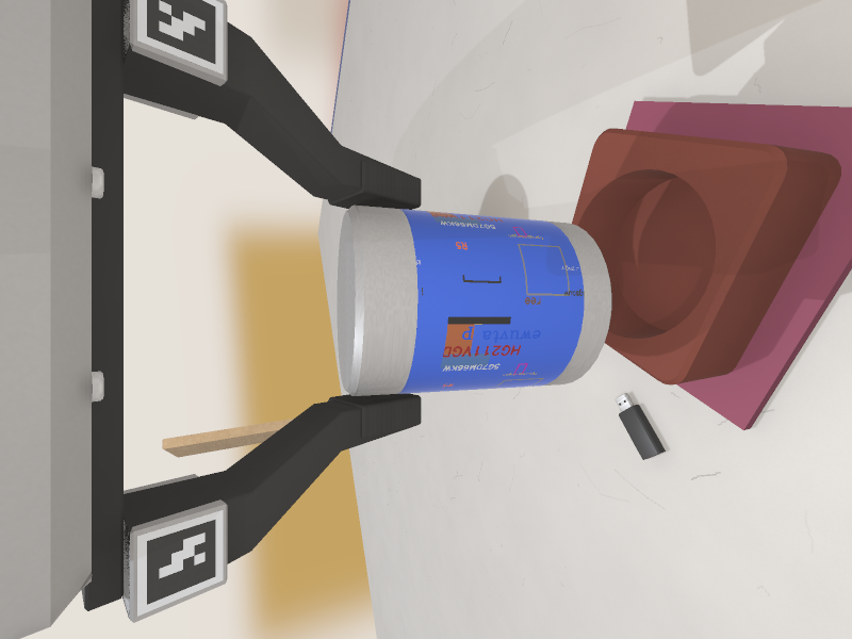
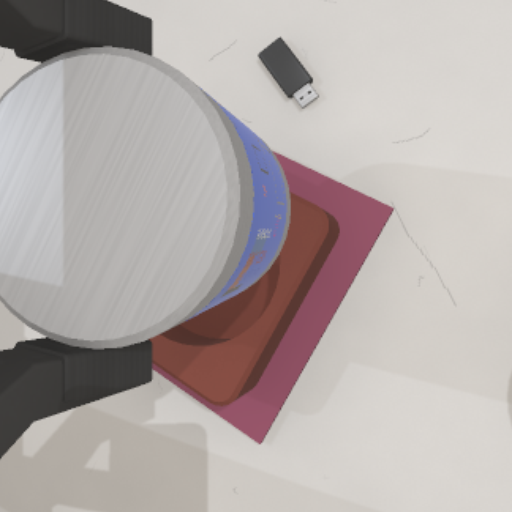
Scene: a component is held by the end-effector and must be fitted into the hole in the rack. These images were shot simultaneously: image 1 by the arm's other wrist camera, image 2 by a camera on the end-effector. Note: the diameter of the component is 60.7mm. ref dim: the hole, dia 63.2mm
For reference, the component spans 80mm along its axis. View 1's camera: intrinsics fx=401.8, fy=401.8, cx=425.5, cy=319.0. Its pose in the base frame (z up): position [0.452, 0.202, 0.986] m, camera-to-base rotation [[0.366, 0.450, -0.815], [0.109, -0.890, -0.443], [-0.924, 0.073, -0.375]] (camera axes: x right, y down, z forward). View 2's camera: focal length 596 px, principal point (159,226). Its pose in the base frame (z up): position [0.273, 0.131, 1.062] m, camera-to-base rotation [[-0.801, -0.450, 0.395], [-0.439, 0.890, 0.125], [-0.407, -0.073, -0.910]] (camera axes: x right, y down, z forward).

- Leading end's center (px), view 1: (557,304)
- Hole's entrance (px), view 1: (629,256)
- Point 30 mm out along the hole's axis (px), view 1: (567,258)
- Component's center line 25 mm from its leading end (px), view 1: (498,303)
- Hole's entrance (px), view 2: (195,260)
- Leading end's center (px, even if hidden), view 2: (196,209)
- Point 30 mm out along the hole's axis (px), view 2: (163,258)
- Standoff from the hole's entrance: 27 mm
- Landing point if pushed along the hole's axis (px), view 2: (222,216)
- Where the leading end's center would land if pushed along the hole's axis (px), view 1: (611,300)

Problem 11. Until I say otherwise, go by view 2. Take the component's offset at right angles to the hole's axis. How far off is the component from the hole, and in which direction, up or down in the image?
18 mm up

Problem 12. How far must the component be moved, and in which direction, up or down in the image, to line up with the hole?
18 mm down

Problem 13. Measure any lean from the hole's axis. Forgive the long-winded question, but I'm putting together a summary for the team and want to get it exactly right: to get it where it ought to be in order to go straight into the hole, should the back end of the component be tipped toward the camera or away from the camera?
Away

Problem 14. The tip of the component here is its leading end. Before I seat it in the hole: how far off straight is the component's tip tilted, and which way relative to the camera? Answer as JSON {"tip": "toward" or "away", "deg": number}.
{"tip": "away", "deg": 5.4}

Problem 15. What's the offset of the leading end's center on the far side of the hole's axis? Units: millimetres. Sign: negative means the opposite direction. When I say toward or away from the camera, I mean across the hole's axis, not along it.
-8

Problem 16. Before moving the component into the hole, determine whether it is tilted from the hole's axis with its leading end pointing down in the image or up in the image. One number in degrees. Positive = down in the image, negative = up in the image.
-3.4
